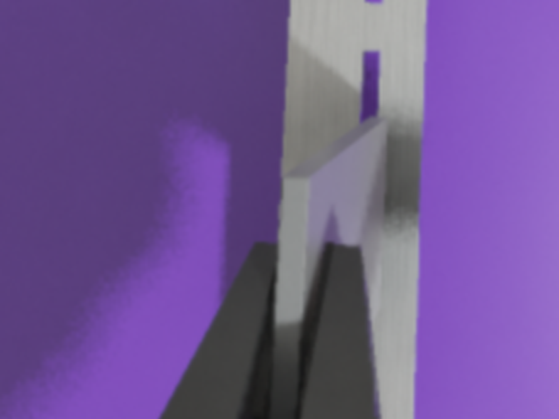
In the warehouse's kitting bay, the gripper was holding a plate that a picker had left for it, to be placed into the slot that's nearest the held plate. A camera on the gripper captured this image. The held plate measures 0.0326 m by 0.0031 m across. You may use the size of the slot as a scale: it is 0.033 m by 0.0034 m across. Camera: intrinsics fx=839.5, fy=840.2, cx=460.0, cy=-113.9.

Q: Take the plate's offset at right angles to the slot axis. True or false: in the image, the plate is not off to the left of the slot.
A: True

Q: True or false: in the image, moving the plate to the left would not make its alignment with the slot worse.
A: True

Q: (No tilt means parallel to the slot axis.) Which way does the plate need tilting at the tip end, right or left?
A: Left

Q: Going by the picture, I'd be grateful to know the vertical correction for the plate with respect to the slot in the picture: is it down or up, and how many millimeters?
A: Up, 11.6 mm

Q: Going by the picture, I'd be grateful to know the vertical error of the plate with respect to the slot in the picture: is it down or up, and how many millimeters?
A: Down, 11.6 mm

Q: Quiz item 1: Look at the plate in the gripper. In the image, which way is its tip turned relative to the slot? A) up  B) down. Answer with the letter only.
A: B

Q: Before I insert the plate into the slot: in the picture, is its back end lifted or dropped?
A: Lifted
